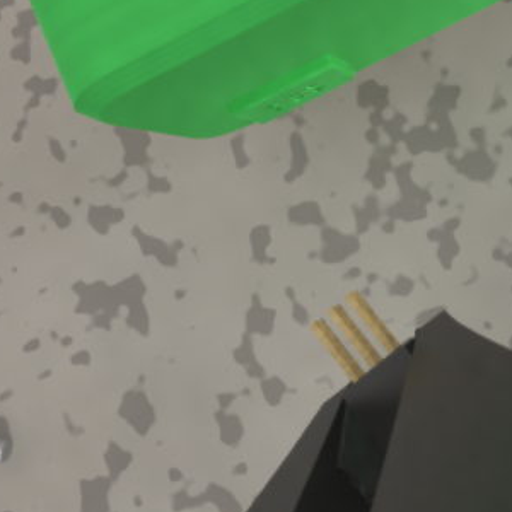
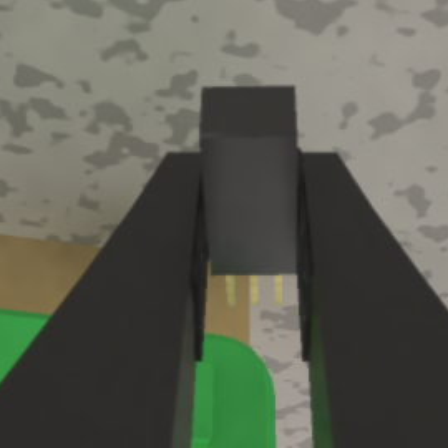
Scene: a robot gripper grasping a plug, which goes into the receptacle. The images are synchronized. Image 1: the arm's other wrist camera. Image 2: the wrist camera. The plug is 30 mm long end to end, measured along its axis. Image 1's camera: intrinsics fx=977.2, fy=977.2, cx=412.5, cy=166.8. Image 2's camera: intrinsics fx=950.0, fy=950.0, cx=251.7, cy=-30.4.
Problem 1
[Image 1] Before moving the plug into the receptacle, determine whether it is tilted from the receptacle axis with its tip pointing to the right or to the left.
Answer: left
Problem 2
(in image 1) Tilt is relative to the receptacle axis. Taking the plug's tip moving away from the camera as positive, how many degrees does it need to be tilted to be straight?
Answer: -3°
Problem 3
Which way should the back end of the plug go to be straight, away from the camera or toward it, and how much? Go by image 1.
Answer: Away from the camera, 3 degrees.
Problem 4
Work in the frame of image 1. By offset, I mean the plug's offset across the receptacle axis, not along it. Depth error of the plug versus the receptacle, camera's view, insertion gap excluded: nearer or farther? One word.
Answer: farther
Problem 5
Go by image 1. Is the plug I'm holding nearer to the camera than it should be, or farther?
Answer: It's farther than it should be.
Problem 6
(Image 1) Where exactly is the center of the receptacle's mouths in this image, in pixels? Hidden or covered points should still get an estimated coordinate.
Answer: (296, 97)
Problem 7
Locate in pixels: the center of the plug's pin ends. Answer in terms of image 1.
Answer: (333, 307)
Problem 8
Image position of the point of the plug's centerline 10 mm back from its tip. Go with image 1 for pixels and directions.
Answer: (390, 380)
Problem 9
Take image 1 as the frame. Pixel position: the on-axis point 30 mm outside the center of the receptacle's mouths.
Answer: (409, 352)
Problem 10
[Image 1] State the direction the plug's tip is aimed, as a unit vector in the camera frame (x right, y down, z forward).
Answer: [-0.63, -0.77, 0.13]
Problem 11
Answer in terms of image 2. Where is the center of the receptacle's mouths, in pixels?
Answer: (163, 394)
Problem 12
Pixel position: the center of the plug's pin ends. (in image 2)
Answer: (254, 291)
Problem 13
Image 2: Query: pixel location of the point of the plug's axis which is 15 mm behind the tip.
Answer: (251, 208)
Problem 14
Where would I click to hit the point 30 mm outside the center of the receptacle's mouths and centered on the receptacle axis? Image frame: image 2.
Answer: (213, 263)
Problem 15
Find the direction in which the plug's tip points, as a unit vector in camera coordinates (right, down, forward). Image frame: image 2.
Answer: [0.02, 0.77, 0.64]
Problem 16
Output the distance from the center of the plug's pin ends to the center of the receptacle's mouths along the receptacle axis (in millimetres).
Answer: 22.3
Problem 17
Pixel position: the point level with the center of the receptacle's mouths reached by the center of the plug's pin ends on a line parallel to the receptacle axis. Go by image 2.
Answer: (213, 383)
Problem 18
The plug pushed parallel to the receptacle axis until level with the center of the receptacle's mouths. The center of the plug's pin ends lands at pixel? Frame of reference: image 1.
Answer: (253, 123)
